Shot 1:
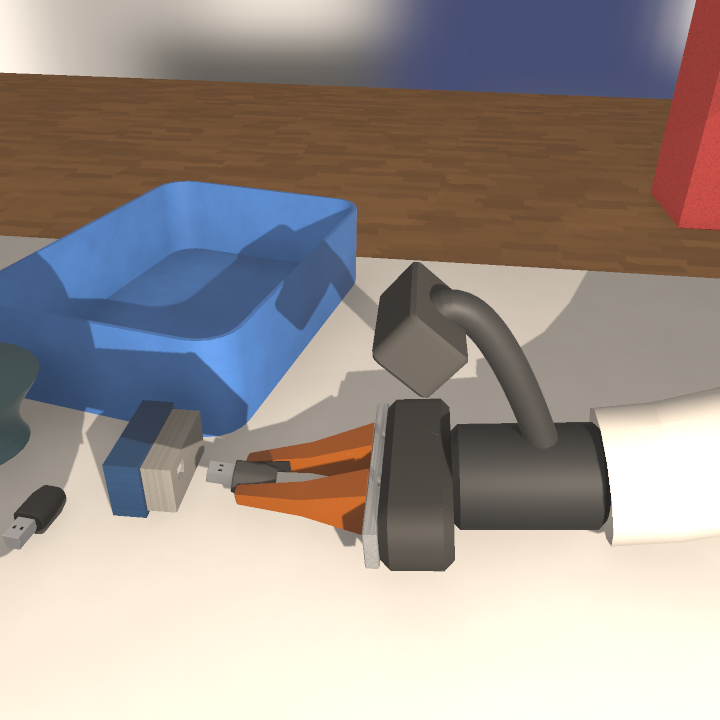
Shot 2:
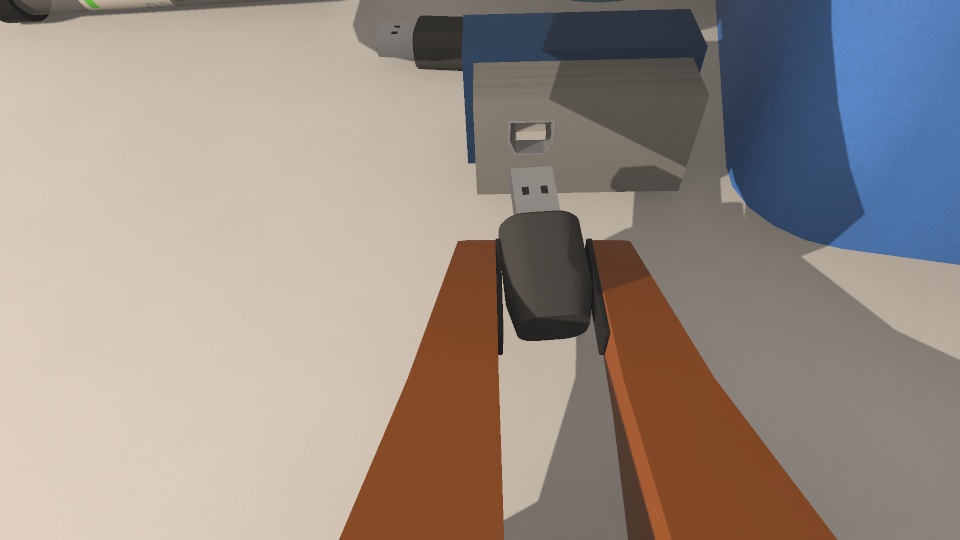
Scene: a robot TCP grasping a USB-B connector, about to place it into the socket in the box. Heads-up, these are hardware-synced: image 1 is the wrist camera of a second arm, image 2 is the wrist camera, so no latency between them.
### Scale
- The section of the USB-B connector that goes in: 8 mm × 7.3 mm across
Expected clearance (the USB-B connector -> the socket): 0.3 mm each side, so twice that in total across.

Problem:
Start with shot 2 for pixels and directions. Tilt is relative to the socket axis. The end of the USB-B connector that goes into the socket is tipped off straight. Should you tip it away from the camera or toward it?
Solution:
away

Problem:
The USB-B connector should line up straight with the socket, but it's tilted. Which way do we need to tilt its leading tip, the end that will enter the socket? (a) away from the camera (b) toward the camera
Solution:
a

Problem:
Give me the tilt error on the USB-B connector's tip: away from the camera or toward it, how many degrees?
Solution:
Toward the camera, 10°

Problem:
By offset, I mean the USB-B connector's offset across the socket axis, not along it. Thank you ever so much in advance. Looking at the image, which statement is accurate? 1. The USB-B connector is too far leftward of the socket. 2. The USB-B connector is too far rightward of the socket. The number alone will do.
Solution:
1

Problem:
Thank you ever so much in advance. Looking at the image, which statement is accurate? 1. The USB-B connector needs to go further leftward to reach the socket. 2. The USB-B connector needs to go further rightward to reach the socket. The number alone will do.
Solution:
2

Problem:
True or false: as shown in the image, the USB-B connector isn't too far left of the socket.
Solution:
False

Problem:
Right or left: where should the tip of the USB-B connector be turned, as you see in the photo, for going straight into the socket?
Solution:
right

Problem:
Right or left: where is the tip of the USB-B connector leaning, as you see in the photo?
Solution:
left

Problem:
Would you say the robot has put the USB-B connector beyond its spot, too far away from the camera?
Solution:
No

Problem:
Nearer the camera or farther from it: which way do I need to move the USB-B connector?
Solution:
Farther from it.
